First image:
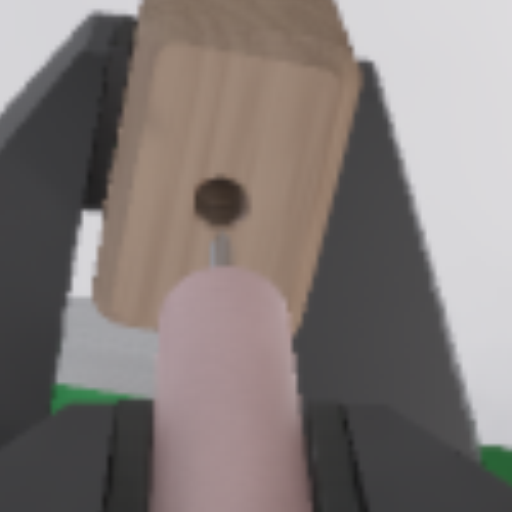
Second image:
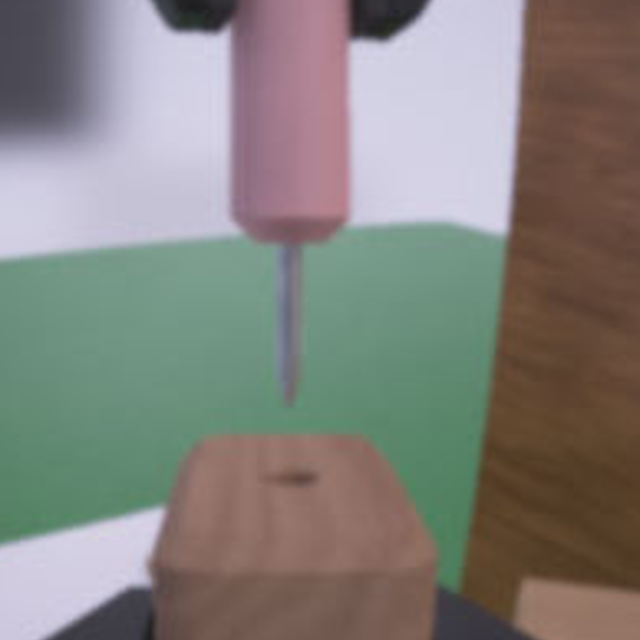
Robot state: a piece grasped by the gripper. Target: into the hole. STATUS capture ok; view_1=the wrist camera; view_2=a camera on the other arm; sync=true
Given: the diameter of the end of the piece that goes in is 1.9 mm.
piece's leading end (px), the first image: (221, 232)
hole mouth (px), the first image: (220, 203)
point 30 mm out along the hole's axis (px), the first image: (226, 388)
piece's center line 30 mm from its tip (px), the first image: (227, 436)
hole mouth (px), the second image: (288, 476)
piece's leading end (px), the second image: (289, 408)
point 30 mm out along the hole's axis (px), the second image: (289, 107)
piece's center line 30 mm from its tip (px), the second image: (289, 38)
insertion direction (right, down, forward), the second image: [0.00, 0.99, 0.14]
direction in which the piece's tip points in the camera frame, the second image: [0.00, 0.99, 0.14]
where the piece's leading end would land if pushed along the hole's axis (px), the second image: (288, 476)
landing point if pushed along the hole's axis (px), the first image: (220, 203)
